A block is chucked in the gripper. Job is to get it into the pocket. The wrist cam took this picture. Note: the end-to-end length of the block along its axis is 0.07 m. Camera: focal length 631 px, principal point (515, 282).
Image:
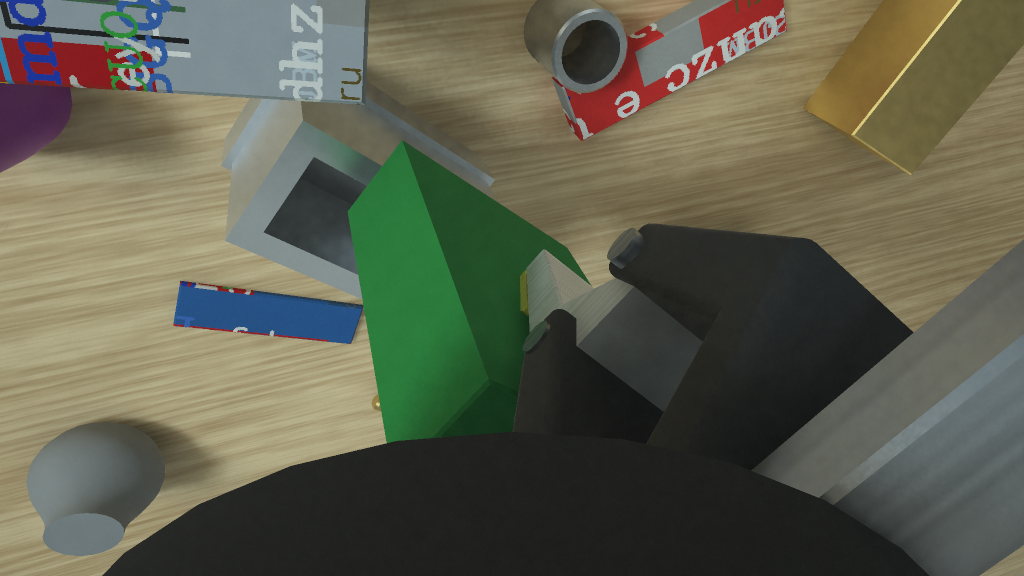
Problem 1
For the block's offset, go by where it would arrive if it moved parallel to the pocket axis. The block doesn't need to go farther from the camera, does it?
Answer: Yes, it does.
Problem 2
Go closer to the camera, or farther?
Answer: Farther.
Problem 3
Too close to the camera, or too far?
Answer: Too close.
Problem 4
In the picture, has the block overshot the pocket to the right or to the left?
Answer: It has overshot to the right.
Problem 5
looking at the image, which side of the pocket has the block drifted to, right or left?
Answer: right
